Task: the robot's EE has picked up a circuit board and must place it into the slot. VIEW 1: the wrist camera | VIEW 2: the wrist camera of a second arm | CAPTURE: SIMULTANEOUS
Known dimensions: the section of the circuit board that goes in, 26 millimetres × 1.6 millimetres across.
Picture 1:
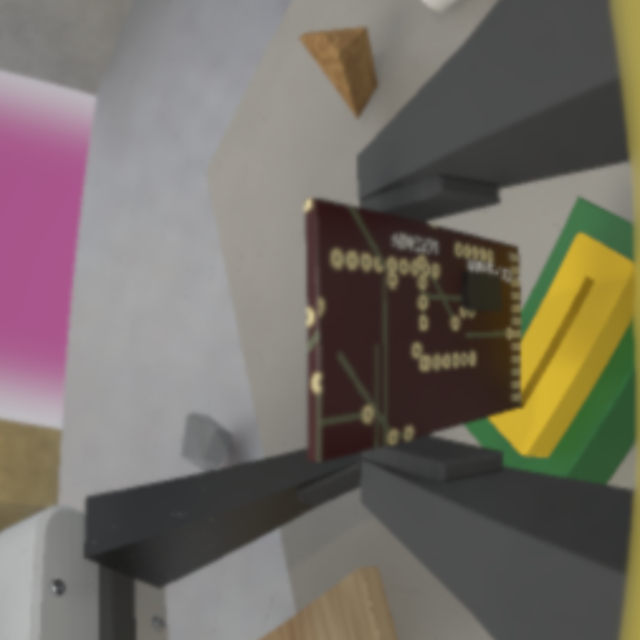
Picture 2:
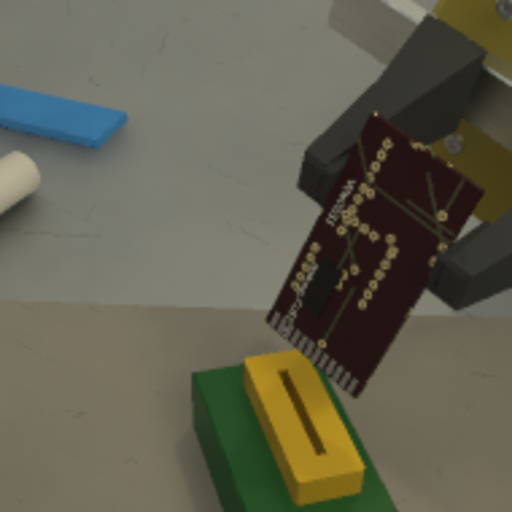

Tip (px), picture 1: [517, 327]
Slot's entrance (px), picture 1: [555, 344]
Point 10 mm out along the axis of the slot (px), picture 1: [521, 333]
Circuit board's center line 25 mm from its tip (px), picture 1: [442, 328]
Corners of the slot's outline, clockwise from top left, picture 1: [586, 275], [594, 281], [522, 409], [515, 402]
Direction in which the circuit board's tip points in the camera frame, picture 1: [0.76, -0.01, 0.65]
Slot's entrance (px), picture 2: [301, 410]
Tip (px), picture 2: [310, 359]
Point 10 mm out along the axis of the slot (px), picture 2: [304, 376]
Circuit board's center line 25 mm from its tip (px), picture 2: [364, 262]
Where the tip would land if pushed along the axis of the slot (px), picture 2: [305, 405]
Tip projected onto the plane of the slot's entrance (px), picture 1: [563, 342]
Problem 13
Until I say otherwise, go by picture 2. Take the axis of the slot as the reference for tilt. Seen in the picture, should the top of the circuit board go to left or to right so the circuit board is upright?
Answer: left
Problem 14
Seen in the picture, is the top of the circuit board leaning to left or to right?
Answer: right
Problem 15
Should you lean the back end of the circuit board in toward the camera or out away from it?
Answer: toward
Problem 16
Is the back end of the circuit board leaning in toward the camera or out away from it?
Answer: away
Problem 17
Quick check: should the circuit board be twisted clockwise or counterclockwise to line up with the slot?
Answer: clockwise
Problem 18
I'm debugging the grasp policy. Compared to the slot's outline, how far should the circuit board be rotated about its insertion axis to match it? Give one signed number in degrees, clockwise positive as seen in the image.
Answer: 32°
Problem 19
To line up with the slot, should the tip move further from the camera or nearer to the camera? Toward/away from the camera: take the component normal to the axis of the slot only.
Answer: Nearer
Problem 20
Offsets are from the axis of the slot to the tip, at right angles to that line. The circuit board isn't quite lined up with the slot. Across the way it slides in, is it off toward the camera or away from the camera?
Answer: away
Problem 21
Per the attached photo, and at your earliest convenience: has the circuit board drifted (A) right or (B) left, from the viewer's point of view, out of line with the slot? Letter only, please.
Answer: A
